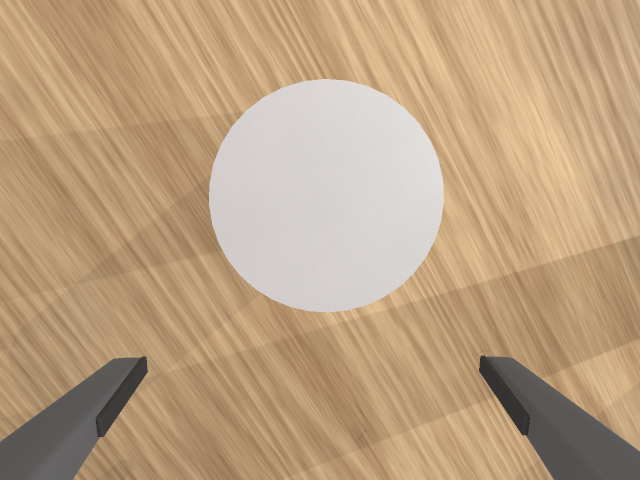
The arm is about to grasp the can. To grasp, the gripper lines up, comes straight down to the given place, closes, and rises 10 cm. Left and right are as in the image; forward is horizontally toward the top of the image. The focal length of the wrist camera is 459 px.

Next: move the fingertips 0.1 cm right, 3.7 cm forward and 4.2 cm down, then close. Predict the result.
It's held firmly, and lifts cleanly.
